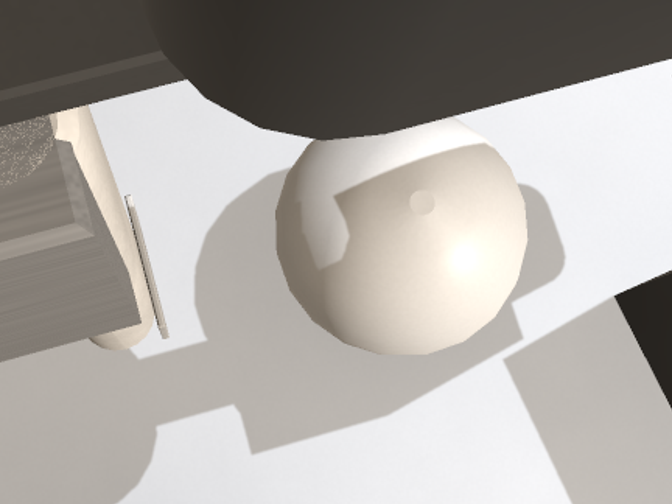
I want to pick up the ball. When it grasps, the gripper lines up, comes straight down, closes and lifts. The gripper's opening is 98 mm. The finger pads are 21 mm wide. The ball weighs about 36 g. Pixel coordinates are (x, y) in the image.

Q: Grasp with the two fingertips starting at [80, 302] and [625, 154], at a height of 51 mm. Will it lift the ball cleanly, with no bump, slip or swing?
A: No.
